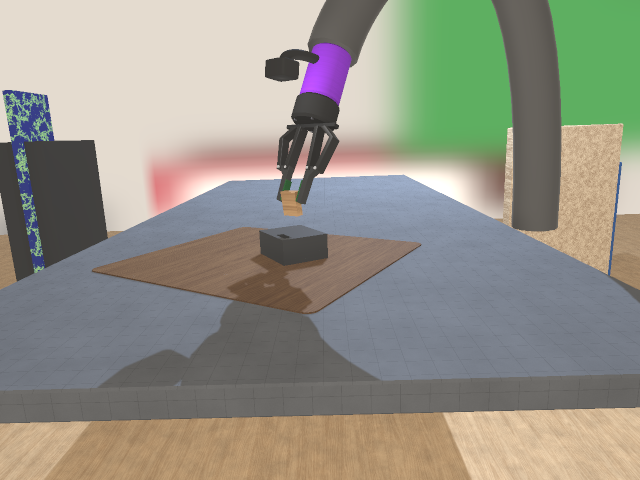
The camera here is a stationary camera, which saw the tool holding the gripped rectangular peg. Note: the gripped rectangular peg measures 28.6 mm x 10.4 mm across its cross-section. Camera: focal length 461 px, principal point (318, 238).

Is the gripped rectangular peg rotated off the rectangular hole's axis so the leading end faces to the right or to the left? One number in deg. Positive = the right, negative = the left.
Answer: 5.6

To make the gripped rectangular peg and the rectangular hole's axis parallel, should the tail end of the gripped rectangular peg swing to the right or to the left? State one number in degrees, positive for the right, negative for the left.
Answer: 5.6

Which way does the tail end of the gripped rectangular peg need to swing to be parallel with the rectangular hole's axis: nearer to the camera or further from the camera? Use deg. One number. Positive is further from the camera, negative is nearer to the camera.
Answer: 3.6

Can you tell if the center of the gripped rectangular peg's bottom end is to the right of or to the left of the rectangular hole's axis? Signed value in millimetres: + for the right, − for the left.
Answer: 15.9

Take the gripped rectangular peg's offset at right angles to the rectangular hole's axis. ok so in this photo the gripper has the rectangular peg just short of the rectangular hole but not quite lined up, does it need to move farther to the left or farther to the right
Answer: farther to the left

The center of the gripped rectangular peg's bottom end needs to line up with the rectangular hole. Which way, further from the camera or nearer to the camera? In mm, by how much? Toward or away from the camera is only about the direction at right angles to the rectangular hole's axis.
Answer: Unclear from this view: probably between 33.0 mm nearer and 4.0 mm nearer. I'd look again from closer, or from another side.

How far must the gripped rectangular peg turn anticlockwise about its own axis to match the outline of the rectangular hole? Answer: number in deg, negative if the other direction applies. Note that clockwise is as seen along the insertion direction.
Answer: -20.0

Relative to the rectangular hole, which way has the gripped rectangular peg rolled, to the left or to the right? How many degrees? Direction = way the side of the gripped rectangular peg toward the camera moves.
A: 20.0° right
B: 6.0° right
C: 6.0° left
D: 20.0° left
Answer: A
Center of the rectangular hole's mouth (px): (283, 236)
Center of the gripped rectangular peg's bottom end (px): (293, 214)
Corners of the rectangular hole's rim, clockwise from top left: (276, 234), (282, 234), (291, 237), (284, 238)
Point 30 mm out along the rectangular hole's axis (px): (282, 215)
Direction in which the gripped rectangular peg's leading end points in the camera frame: [0.13, 0.95, 0.28]
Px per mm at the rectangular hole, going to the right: 0.7
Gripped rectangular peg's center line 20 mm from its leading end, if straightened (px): (292, 201)
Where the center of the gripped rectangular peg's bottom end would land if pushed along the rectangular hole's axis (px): (294, 234)
